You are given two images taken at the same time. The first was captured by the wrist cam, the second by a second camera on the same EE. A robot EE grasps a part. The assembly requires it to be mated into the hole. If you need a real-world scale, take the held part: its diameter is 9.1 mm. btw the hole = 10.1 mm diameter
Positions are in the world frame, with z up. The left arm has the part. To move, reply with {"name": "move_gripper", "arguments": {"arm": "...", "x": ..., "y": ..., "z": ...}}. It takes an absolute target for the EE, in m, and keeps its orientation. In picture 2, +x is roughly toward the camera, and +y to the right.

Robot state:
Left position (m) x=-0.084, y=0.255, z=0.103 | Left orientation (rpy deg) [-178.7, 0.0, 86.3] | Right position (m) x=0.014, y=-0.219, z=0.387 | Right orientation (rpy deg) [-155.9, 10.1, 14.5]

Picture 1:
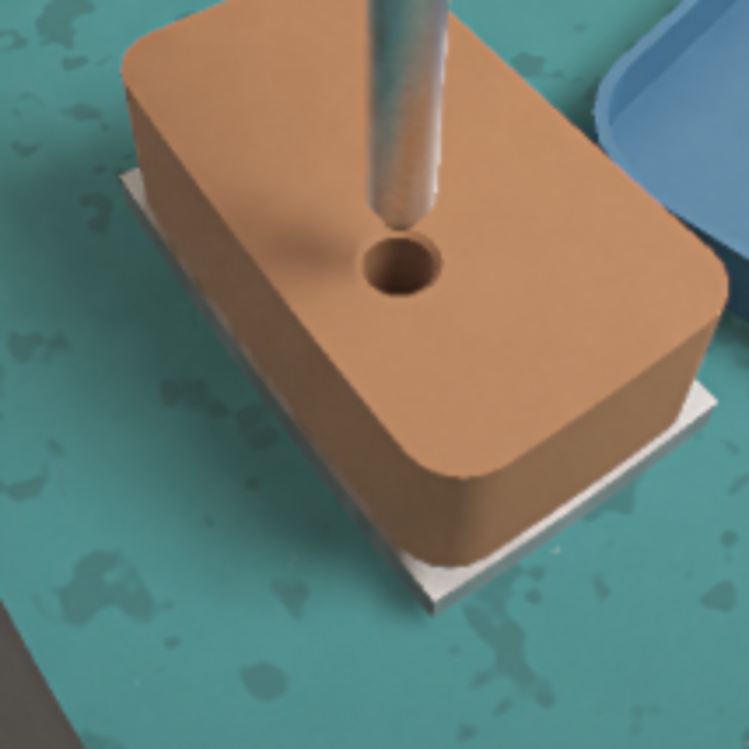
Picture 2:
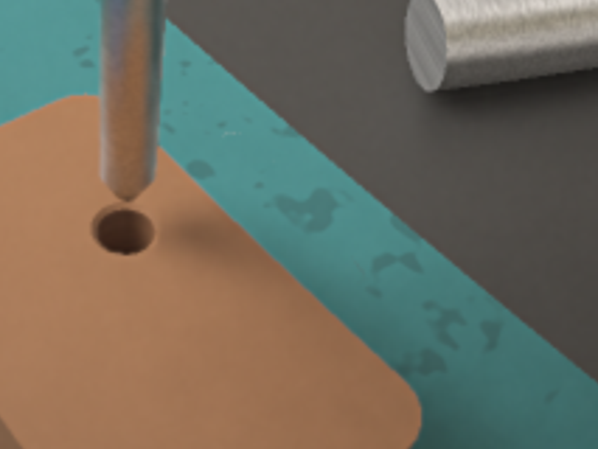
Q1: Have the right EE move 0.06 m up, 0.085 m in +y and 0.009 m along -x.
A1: {"name": "move_gripper", "arguments": {"arm": "right", "x": 0.005, "y": -0.134, "z": 0.447}}
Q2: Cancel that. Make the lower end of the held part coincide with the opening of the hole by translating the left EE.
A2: {"name": "move_gripper", "arguments": {"arm": "left", "x": -0.084, "y": 0.255, "z": 0.093}}
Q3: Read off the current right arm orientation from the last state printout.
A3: [-155.9, 10.1, 14.5]
